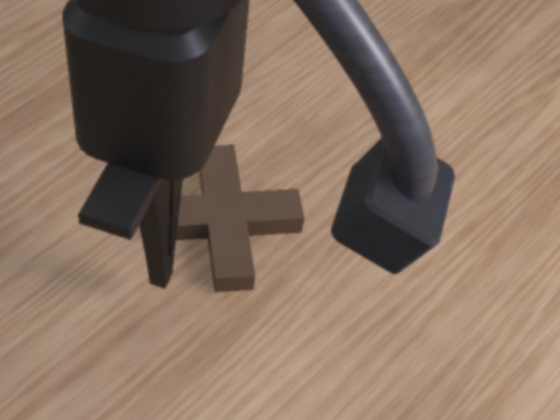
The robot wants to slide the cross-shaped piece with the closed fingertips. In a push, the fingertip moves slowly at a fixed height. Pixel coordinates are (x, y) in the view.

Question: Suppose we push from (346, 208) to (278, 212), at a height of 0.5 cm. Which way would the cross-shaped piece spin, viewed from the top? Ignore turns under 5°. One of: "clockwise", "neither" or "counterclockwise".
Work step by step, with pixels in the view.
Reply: In the view, it goes mostly left.
The center of mass is at (224, 215).
The push's line passes through the center of mass.
Pushing left, through the center of mass, slides it with almost no turn.
Answer: neither
